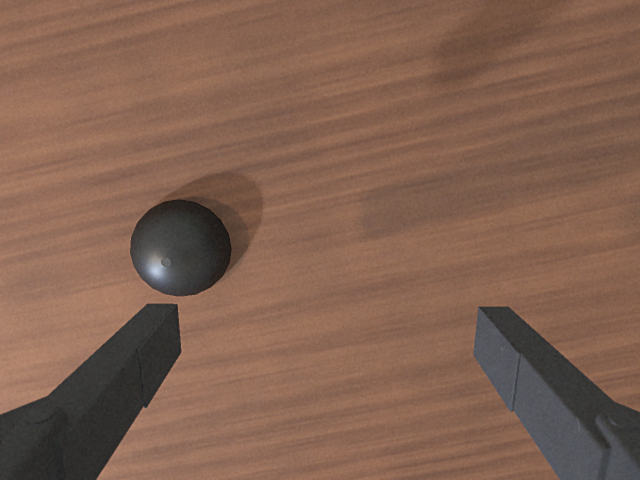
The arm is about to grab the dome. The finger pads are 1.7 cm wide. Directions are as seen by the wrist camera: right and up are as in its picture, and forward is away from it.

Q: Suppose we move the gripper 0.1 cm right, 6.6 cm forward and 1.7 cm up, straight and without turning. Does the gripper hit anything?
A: Yes.

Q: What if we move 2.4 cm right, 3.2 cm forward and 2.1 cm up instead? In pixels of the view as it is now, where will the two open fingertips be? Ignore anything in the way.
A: [266, 258] and [507, 260]

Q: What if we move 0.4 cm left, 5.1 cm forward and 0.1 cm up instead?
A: [208, 302] and [426, 304]

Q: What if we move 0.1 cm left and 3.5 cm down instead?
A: [176, 434] and [472, 437]

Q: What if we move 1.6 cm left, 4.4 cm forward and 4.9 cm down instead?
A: [175, 422] and [401, 425]

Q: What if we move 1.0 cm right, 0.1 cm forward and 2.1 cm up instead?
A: [211, 263] and [505, 266]

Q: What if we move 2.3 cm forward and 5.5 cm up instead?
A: [199, 169] and [454, 170]

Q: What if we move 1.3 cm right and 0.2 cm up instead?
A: [218, 323] and [514, 326]
